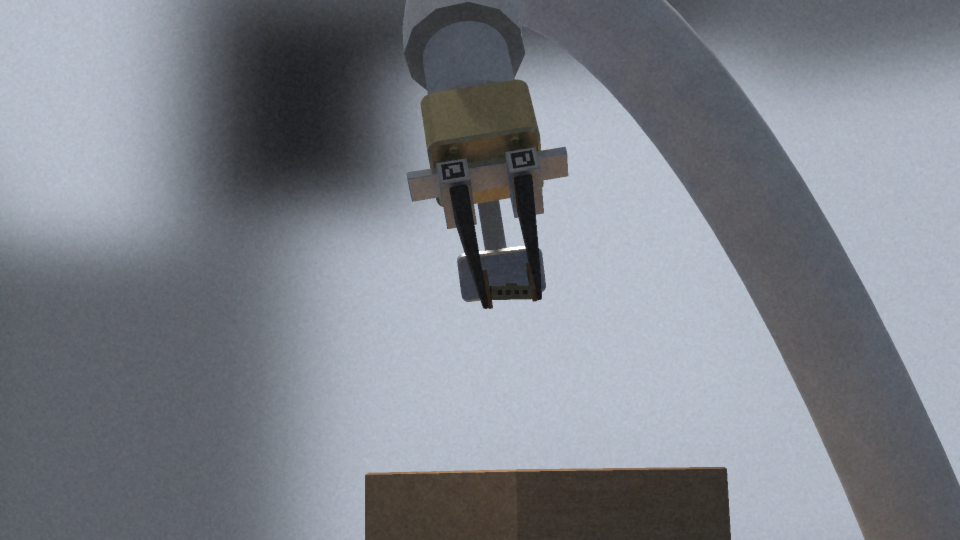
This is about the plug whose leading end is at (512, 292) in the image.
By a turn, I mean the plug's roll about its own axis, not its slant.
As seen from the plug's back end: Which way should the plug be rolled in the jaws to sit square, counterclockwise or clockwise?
clockwise
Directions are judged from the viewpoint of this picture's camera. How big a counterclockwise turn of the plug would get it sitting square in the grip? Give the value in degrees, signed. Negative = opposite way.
8
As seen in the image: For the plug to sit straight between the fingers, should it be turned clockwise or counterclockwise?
counterclockwise
